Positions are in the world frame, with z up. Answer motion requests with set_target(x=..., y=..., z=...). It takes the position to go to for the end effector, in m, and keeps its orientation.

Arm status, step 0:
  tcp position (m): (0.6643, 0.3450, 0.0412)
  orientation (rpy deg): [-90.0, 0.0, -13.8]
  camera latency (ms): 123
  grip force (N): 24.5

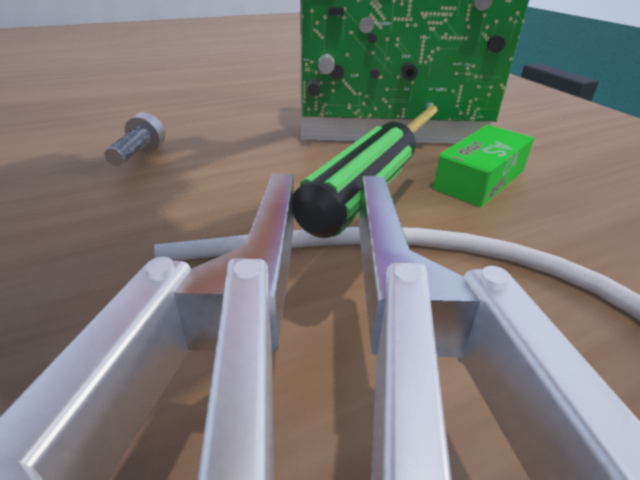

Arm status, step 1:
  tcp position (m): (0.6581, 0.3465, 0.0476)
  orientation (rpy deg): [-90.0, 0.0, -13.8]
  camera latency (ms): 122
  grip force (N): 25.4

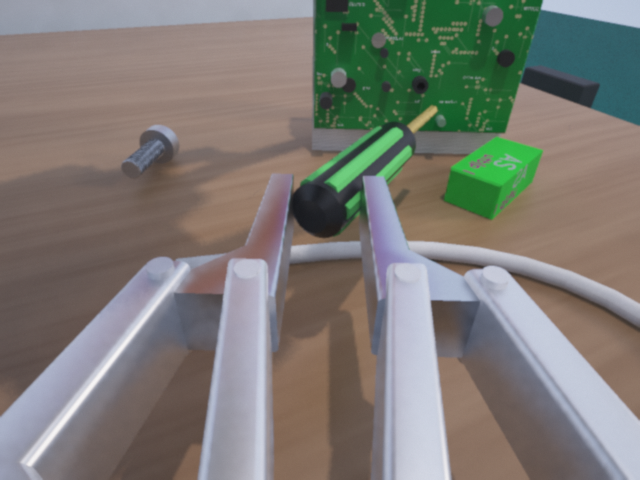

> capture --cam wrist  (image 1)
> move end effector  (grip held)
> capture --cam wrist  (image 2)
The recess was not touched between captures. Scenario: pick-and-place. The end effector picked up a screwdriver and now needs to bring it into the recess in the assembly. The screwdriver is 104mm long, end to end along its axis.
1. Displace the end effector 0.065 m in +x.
set_target(x=0.7231, y=0.3465, z=0.0476)
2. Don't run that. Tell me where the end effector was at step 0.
(0.6643, 0.3450, 0.0412)
